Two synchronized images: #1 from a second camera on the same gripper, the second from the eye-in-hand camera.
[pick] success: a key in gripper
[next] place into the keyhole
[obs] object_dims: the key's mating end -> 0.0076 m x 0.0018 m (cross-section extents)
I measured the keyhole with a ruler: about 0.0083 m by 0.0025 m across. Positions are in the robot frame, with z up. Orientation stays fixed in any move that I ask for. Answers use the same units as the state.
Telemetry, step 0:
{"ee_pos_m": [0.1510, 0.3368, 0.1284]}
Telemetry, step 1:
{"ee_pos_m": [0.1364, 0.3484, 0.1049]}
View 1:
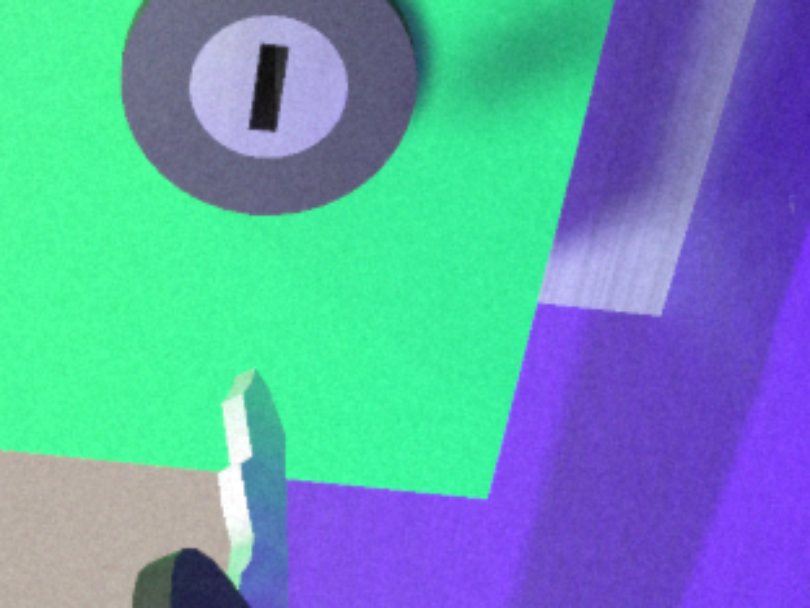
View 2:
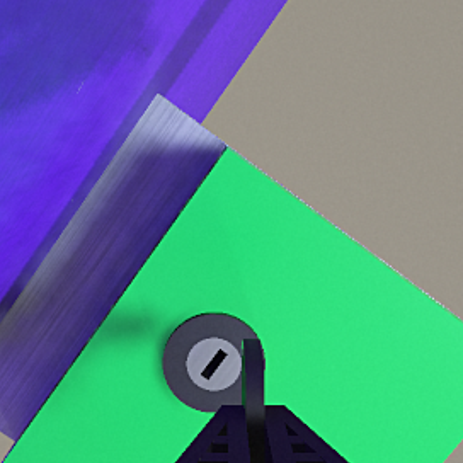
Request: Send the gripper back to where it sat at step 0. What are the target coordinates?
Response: [0.1510, 0.3368, 0.1284]
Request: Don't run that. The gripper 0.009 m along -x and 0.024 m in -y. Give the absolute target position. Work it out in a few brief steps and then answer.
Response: Now at [0.1364, 0.3484, 0.1049]
Move by [-0.0090, -0.0240, 0.0000]
x: 0.1364 - 0.0090 = 0.1274
y: 0.3484 - 0.0240 = 0.3244
z: 0.1049 + 0.0000 = 0.1049
So: [0.1274, 0.3244, 0.1049]
